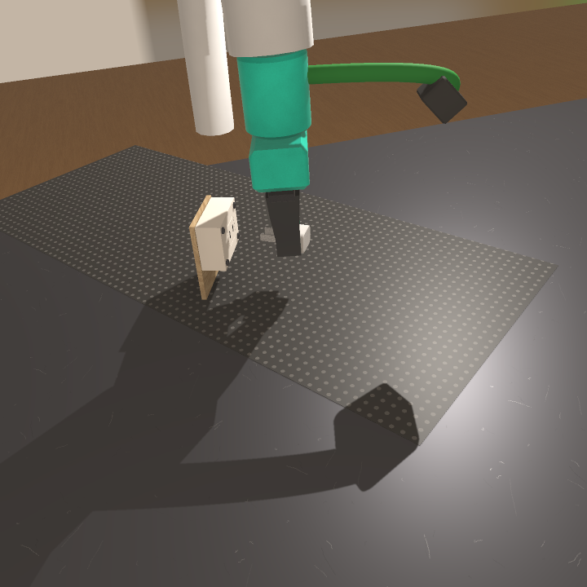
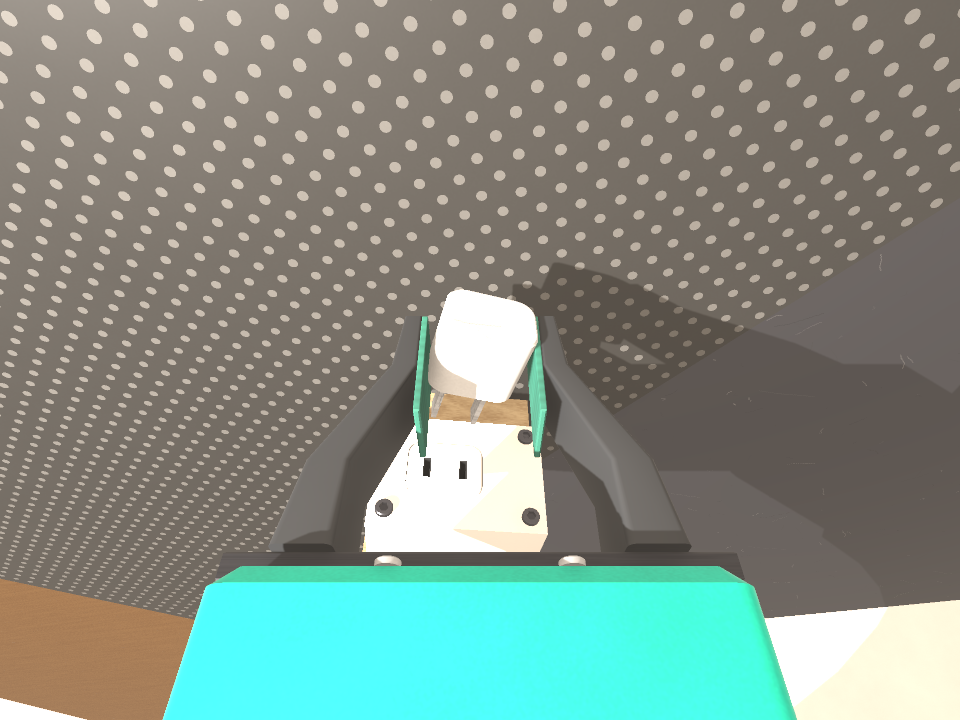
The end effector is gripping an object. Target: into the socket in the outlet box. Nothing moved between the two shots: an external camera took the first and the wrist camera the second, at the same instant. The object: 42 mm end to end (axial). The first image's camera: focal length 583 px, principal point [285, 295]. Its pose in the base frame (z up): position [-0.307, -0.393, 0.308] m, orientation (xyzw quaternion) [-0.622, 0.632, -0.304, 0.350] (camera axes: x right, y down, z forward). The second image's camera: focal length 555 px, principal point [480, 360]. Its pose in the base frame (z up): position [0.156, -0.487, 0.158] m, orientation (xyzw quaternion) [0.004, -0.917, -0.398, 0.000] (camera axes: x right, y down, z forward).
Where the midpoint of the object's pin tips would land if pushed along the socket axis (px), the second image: [446, 463]
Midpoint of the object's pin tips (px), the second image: [453, 413]
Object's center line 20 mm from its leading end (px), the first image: [283, 236]
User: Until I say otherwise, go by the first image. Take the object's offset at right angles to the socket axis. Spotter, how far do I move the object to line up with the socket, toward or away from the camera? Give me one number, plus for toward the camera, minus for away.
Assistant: +1 mm
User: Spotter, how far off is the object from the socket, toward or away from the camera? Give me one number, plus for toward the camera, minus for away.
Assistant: -1 mm
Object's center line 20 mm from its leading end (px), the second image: [470, 372]
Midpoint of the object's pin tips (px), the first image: [262, 233]
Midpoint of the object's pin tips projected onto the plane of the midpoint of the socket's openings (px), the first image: [231, 233]
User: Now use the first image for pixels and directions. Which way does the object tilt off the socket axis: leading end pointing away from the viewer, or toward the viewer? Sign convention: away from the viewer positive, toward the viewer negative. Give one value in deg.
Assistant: +8
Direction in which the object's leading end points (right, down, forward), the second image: [-0.28, 0.67, 0.68]
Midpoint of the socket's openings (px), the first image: [231, 231]
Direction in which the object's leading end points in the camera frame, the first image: [-0.96, -0.14, 0.26]
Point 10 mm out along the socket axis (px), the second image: [447, 452]
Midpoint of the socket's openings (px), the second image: [445, 468]
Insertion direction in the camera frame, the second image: [-0.12, 0.68, 0.73]
